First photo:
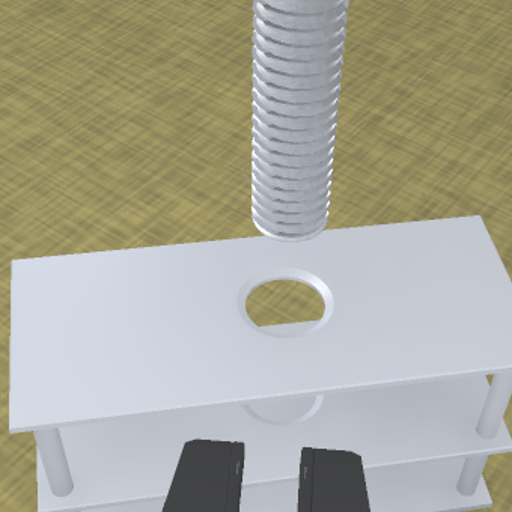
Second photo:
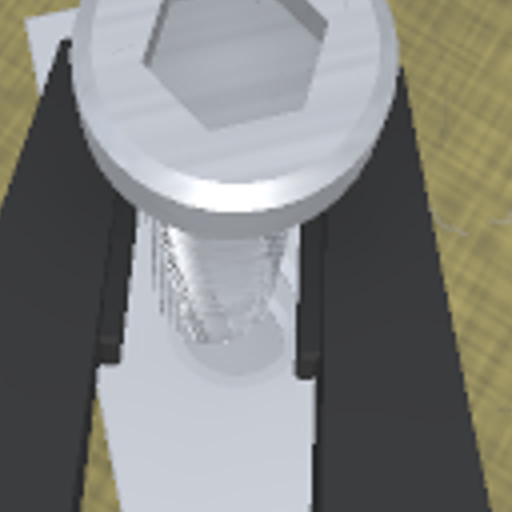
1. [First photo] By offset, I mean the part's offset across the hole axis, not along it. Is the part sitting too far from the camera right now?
Yes
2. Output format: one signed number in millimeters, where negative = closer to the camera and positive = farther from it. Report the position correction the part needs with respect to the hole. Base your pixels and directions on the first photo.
-3.9
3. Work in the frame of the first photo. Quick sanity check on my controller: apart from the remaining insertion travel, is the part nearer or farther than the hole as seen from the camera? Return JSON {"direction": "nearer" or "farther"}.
{"direction": "farther"}
